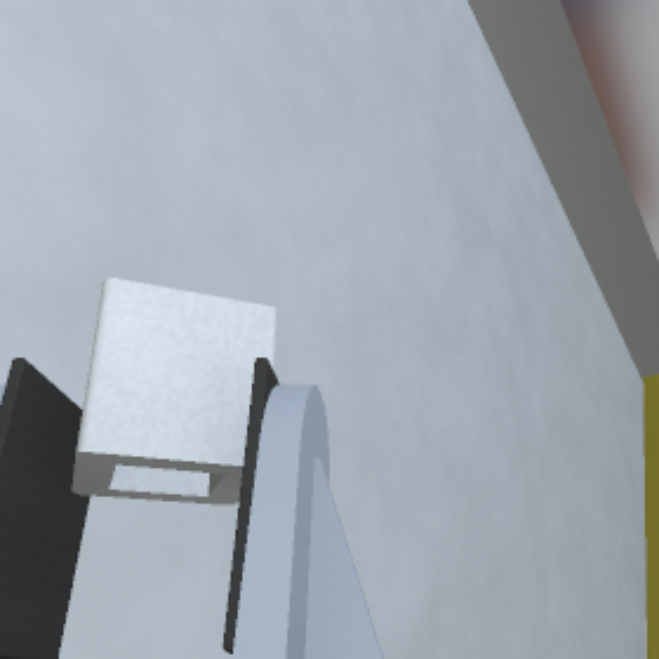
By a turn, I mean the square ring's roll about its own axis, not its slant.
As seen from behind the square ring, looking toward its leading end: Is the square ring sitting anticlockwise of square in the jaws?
no
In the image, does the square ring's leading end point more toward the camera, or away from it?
away
